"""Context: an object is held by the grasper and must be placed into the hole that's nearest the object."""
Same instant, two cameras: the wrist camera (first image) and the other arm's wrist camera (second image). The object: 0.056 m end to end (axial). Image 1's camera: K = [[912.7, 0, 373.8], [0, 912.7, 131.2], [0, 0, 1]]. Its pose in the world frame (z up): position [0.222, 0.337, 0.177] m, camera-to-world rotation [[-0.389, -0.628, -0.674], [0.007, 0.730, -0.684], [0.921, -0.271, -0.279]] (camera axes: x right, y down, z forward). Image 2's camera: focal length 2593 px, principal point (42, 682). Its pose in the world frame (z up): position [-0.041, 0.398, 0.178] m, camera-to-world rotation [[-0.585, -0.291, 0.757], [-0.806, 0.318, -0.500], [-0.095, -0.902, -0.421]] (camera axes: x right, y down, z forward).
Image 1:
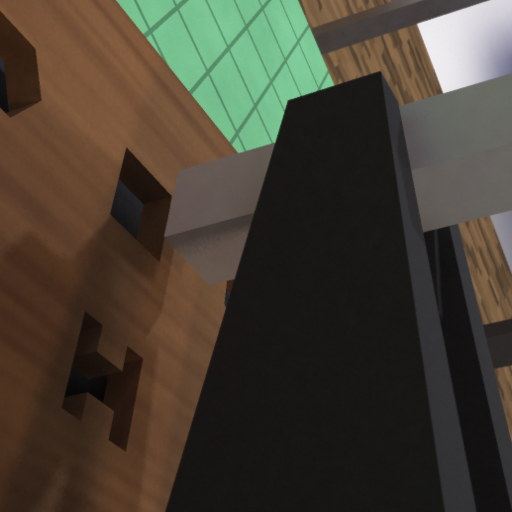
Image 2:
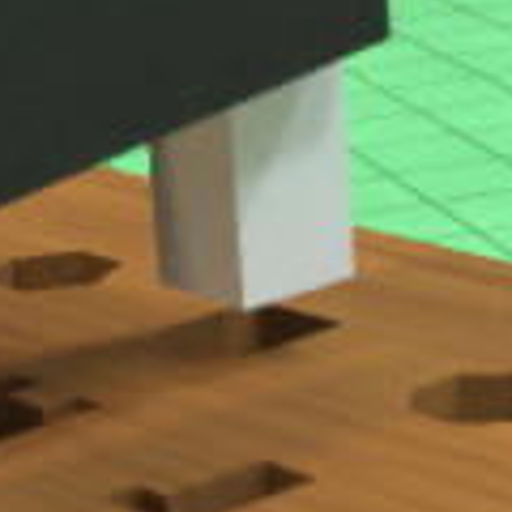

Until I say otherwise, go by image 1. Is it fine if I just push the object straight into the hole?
No. Move the object 5.3 mm up in the image and 1.6 mm closer to the camera. Then slide it straight in.
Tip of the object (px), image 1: (193, 227)
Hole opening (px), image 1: (142, 204)
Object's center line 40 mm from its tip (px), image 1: (452, 158)
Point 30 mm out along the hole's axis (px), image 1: (328, 150)
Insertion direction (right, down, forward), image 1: [-0.92, 0.27, 0.28]
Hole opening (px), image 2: (248, 328)
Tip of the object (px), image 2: (255, 280)
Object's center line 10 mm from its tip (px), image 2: (248, 170)
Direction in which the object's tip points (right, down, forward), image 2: [0.10, 0.90, 0.43]
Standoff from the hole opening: 6.1 mm
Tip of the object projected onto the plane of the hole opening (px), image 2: (260, 345)
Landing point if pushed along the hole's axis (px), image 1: (158, 237)

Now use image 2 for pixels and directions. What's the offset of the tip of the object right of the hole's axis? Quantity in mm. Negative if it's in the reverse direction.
0.9

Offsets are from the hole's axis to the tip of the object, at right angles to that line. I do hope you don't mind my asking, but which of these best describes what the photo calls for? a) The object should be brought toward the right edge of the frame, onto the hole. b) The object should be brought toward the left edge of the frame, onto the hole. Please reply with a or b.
b
